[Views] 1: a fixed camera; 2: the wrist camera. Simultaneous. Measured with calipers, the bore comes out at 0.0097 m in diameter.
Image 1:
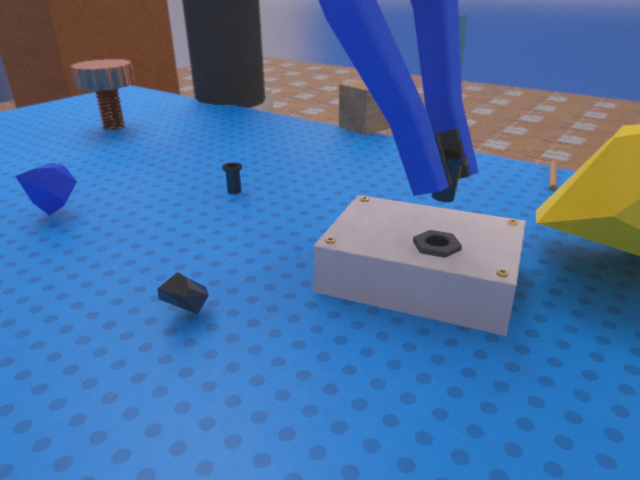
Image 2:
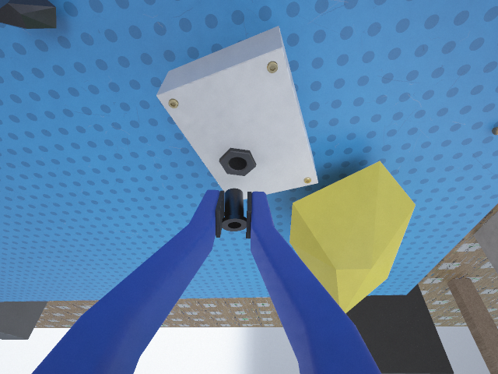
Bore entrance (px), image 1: [437, 240]
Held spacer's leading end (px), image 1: [442, 197]
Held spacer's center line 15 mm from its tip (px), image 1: [450, 161]
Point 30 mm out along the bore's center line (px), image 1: [444, 172]
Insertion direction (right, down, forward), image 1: [0.01, 0.88, 0.47]
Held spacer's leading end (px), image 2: [233, 193]
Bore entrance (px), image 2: [237, 164]
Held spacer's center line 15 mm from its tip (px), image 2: [234, 220]
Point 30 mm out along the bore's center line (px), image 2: [234, 209]
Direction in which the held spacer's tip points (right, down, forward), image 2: [-0.05, -0.80, 0.59]
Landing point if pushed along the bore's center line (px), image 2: [236, 165]
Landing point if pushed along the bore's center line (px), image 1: [437, 241]
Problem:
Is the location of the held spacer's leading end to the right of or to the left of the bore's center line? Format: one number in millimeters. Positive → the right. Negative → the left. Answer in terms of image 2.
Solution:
-0.8
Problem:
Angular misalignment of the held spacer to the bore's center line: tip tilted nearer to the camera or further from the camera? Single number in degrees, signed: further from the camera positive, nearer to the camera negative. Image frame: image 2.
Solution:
-4
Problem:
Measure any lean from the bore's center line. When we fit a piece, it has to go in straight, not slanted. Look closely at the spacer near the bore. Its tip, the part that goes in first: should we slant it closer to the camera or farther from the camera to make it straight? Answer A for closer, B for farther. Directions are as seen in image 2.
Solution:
B
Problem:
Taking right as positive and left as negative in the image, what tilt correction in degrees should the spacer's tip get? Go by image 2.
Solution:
5°
